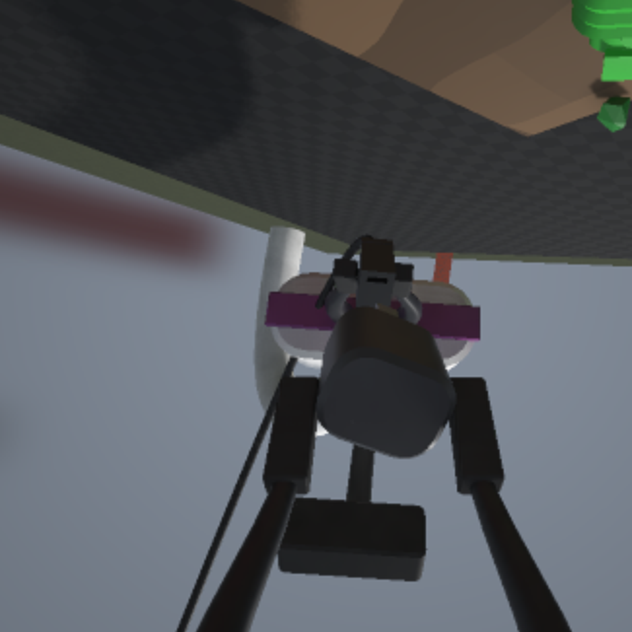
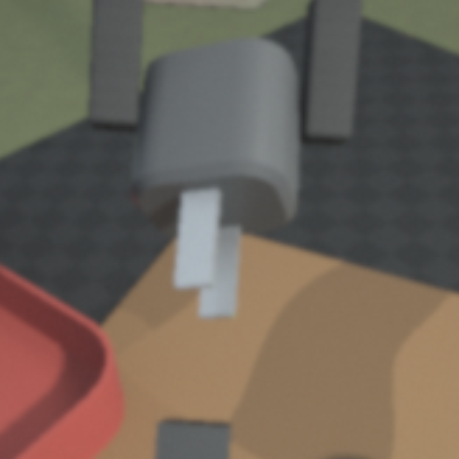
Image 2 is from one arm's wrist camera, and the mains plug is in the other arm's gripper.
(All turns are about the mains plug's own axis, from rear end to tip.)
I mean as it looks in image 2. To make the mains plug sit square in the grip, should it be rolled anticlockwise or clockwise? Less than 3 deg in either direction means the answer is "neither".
clockwise
